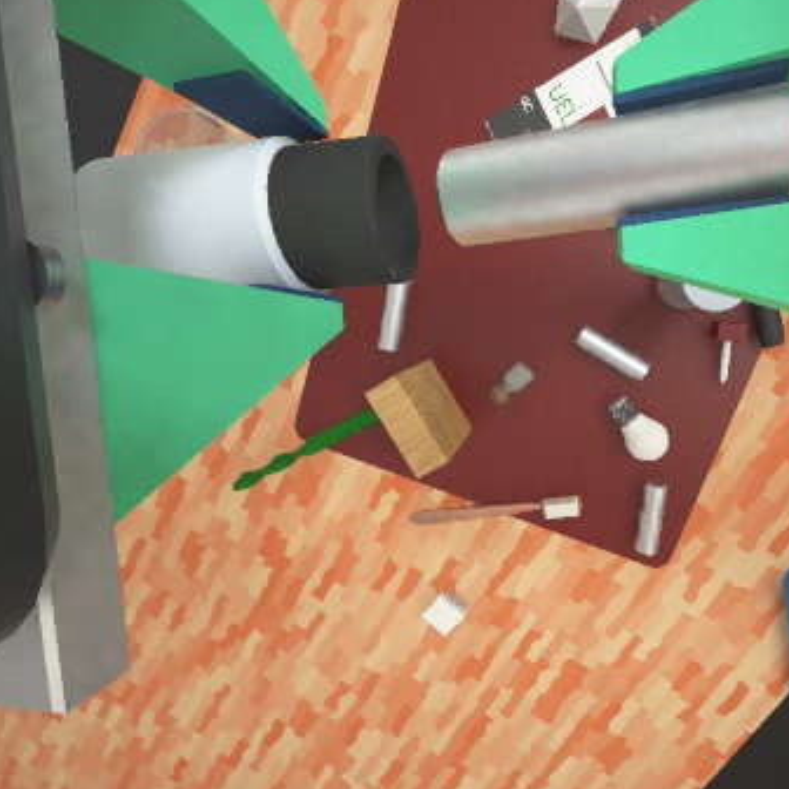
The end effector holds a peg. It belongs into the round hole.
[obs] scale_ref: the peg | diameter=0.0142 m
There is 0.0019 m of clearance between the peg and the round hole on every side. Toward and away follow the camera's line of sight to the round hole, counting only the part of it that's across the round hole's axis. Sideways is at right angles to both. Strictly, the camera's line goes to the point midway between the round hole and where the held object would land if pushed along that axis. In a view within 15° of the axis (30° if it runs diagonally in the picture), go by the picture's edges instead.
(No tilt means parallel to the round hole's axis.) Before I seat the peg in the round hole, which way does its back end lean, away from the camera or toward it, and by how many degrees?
Toward the camera, by 11 degrees.
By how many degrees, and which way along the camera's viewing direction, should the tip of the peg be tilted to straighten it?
11° toward the camera
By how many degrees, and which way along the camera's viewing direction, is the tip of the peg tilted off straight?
11° away from the camera
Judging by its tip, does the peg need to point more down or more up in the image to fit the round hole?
up
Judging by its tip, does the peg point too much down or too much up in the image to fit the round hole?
down
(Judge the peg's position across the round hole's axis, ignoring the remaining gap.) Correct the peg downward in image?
Yes
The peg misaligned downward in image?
No
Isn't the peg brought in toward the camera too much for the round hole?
Yes
